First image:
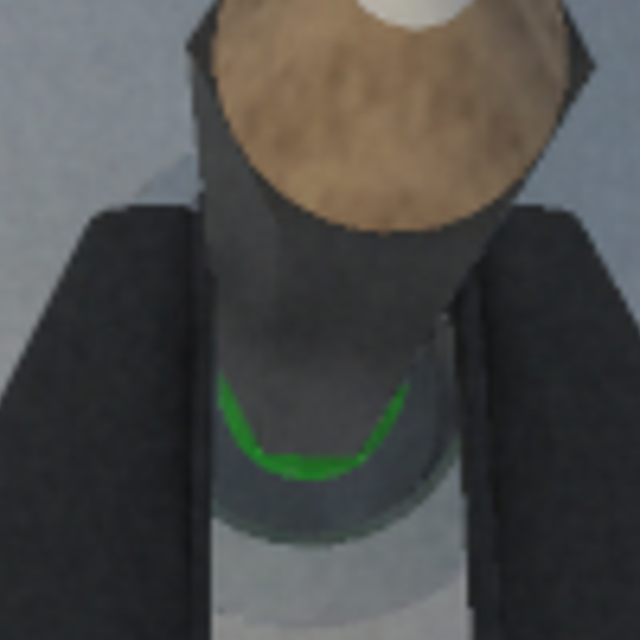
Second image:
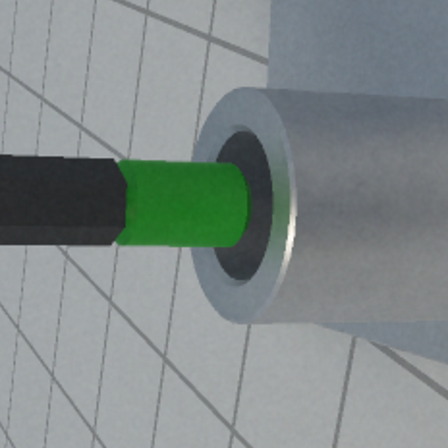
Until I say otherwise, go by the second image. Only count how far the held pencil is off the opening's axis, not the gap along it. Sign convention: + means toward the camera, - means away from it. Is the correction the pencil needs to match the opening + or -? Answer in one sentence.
The correction is -.
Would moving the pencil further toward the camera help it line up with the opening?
No
